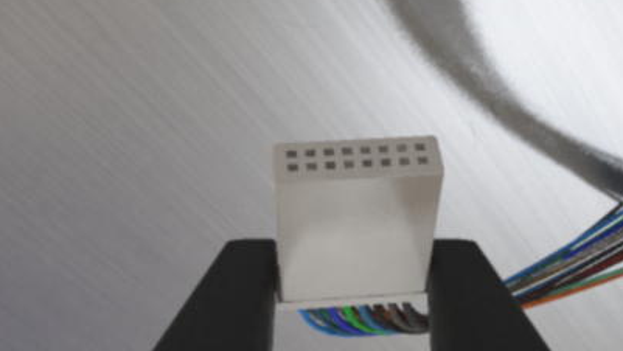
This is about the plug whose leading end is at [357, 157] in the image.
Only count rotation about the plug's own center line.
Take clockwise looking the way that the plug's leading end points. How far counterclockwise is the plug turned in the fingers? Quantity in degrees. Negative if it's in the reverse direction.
-6
